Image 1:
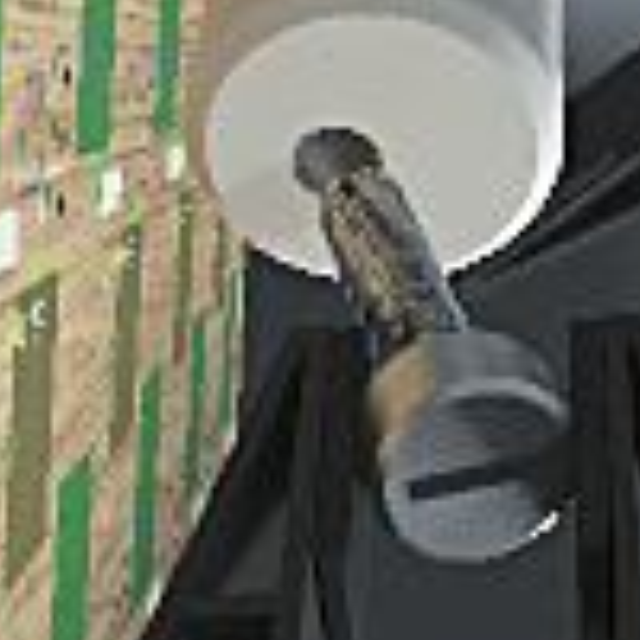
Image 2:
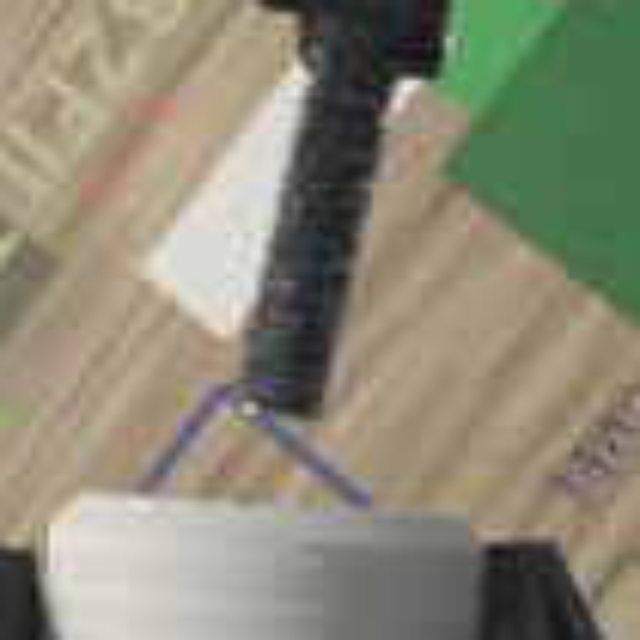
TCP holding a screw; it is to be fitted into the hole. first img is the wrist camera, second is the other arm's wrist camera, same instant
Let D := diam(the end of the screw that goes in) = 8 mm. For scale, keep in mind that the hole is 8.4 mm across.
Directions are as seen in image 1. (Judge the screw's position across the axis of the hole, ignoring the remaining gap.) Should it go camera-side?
No.
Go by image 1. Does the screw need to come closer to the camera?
No.
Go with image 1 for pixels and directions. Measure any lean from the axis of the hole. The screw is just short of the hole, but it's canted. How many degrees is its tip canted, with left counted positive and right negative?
+13°
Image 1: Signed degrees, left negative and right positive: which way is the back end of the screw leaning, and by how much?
+13°
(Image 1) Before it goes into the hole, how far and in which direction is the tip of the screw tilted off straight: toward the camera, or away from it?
14° away from the camera
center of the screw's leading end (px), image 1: [362, 209]
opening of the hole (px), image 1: [337, 163]
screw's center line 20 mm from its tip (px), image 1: [409, 315]
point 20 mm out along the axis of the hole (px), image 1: [321, 309]
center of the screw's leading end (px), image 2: [275, 407]
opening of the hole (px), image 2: [265, 503]
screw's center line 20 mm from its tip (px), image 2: [331, 168]
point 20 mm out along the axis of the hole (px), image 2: [282, 261]
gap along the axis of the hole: 8 mm
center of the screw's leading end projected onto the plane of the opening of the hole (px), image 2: [269, 503]
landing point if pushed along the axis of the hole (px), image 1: [367, 156]
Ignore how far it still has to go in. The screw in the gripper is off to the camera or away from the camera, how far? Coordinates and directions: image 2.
To the camera, 3 mm.
